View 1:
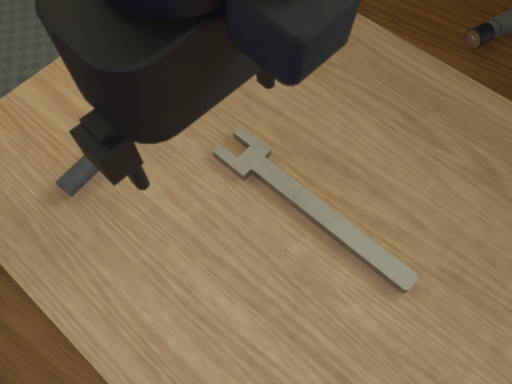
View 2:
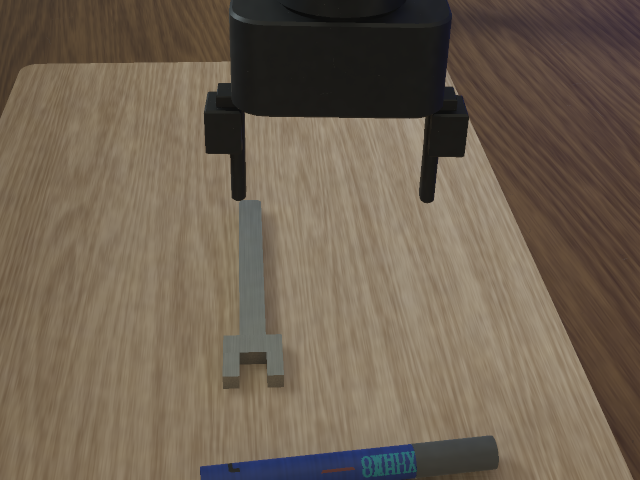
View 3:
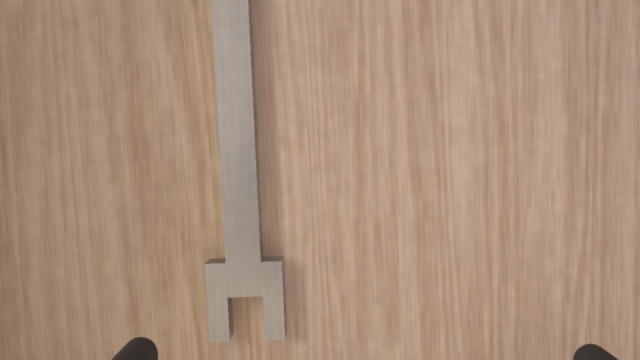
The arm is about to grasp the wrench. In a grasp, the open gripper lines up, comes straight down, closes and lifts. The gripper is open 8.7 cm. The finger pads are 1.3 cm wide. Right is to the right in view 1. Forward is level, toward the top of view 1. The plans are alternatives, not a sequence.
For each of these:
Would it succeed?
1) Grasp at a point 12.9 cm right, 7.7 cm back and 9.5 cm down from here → No.
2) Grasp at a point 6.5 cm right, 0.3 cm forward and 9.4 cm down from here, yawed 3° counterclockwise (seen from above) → Yes.
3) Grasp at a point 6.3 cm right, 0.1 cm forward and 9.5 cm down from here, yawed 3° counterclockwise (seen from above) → Yes.
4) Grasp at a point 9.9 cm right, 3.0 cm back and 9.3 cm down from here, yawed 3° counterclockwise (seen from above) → Yes.
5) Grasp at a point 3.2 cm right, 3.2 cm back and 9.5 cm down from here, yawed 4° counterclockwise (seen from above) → No.
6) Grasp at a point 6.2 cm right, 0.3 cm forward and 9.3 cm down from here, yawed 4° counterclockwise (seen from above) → Yes.
